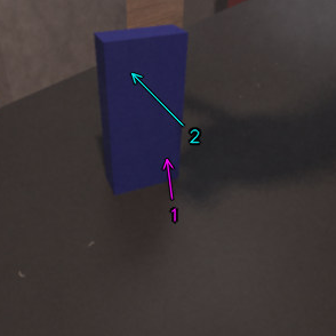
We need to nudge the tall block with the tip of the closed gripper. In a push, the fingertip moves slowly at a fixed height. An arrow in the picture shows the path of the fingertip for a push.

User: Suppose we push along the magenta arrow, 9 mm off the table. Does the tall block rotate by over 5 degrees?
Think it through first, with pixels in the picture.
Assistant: The push goes from (172, 199) to (167, 159).
In the picture, it goes mostly up.
The center of mass is at (141, 115). Projected to the push's height, it's at (142, 166).
The push's line passes right of the center of mass.
Pushing up, right of the center of mass, turns it counterclockwise.
Answer: Yes
